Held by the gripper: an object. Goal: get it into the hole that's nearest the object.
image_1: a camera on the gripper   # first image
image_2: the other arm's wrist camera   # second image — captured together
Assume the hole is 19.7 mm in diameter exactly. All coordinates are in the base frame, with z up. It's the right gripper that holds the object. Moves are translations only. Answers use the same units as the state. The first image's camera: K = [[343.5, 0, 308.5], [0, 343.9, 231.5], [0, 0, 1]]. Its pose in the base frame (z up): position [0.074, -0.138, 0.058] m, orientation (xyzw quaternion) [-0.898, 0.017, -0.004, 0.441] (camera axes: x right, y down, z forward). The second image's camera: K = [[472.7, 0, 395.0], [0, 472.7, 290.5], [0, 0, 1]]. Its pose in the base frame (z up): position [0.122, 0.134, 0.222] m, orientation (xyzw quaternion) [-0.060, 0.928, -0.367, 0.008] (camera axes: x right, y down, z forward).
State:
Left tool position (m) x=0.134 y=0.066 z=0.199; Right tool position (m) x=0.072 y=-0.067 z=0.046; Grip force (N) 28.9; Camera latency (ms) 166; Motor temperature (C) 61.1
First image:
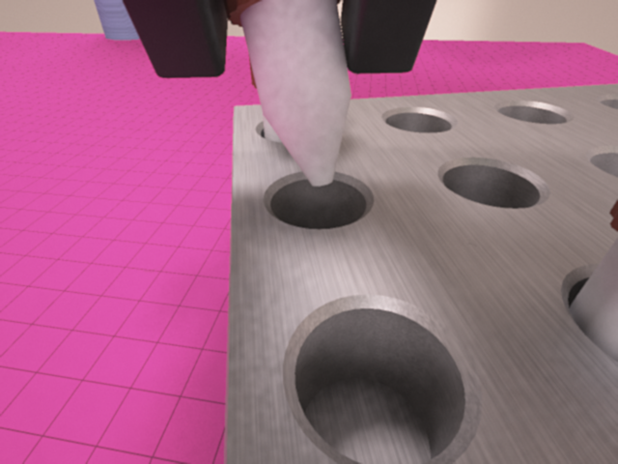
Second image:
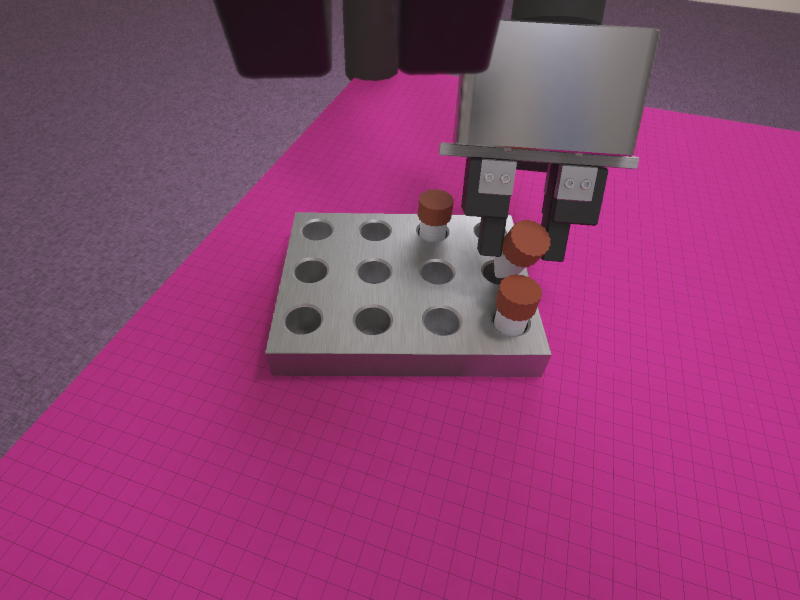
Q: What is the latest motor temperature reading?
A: 61.1 C
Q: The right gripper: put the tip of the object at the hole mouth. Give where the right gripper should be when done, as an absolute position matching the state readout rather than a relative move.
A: x=0.071 y=-0.071 z=0.045
